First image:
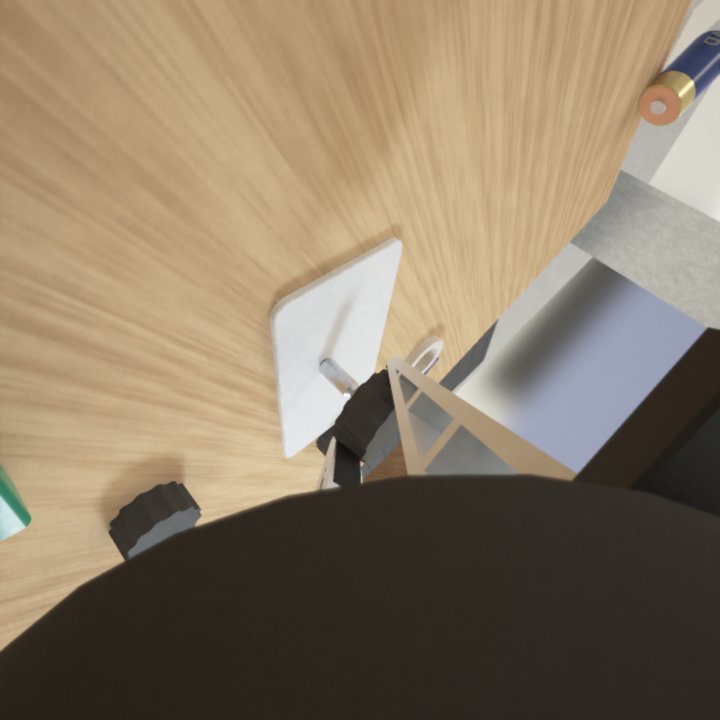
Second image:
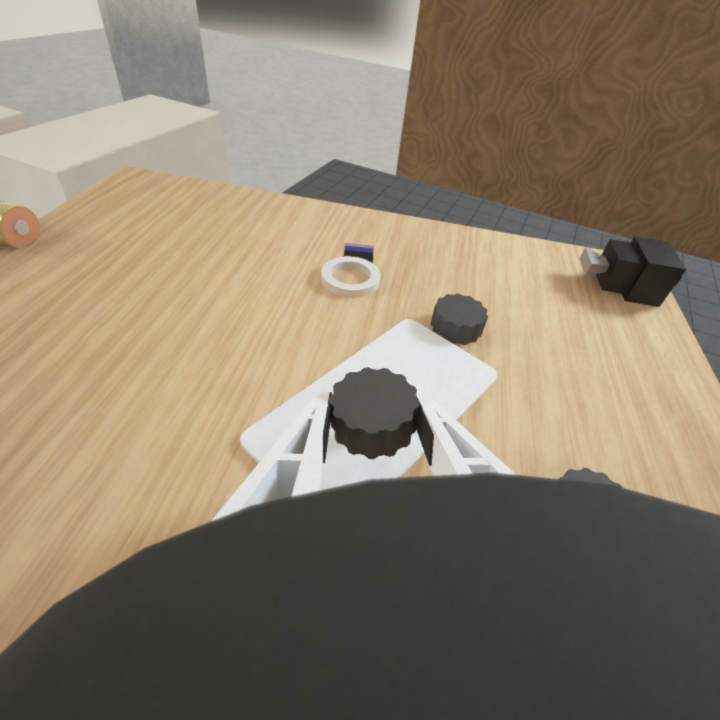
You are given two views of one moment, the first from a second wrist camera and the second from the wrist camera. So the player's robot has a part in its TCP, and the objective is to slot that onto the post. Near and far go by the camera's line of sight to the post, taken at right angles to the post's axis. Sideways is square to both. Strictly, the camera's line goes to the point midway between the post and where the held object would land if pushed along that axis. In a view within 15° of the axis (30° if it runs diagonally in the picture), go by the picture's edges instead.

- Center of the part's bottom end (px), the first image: [361, 404]
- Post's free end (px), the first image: [353, 392]
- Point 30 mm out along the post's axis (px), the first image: [404, 442]
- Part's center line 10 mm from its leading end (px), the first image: [382, 421]
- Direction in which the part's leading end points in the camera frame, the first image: [-0.75, -0.56, 0.34]
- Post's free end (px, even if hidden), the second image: [383, 397]
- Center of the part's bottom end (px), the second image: [373, 423]
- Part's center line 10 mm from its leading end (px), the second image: [373, 405]
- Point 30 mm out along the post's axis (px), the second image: [393, 346]
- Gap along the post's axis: 14.0 mm
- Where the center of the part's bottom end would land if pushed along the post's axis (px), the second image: [369, 445]
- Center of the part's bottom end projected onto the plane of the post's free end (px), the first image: [335, 379]
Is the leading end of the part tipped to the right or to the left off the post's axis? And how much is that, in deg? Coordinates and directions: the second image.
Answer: 5.9° right
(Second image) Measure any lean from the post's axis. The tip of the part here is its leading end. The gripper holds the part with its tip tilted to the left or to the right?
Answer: The tip is tilted to the right.
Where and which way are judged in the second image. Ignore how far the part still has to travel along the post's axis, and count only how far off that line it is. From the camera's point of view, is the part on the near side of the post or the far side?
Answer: The near side.
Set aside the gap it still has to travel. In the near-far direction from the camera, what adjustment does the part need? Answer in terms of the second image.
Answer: Move it farther from the camera.
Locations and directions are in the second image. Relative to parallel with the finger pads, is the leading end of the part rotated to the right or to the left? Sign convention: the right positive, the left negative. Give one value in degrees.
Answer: 2.7
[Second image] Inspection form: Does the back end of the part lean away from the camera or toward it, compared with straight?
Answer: The back end leans 1.8° away from the camera.
